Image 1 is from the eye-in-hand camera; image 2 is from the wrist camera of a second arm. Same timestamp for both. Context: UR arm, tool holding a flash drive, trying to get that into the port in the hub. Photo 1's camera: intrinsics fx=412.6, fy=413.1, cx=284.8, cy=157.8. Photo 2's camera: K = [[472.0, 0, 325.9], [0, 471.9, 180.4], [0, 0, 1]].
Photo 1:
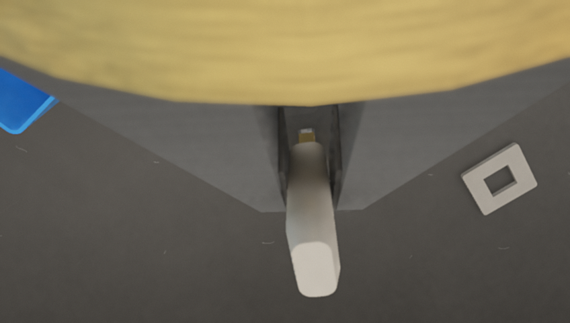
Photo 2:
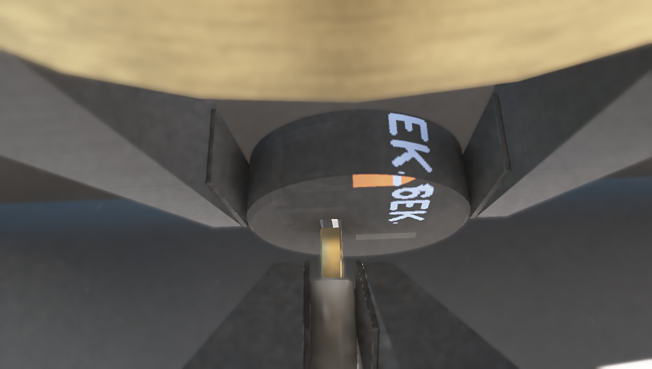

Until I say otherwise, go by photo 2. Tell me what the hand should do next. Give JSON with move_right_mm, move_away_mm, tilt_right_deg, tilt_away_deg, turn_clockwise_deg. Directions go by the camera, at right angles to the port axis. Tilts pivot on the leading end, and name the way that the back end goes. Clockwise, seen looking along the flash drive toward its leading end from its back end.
{"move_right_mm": 0.0, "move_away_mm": 0.0, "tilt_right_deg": 0, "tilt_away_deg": 0, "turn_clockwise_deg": 0}

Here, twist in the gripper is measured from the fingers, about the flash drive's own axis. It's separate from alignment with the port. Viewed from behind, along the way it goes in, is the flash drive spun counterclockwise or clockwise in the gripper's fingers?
counterclockwise
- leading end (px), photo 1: (308,150)
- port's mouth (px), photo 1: (308,147)
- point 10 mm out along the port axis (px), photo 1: (309,163)
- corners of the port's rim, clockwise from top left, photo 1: (297,130), (314,127), (319,164), (303,166)
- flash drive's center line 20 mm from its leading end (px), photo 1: (310,186)
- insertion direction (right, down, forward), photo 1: [0.03, -0.47, 0.88]
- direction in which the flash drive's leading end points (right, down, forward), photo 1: [0.03, -0.48, 0.88]
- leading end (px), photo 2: (331,235)
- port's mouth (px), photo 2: (331,228)
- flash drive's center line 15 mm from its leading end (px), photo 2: (333,299)
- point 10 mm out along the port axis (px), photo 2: (332,269)
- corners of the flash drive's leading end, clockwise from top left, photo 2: (320,227), (340,226), (342,242), (324,243)
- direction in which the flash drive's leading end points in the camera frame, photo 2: [-0.02, -0.91, 0.42]
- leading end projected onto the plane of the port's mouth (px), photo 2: (331,228)
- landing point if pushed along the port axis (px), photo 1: (308,147)
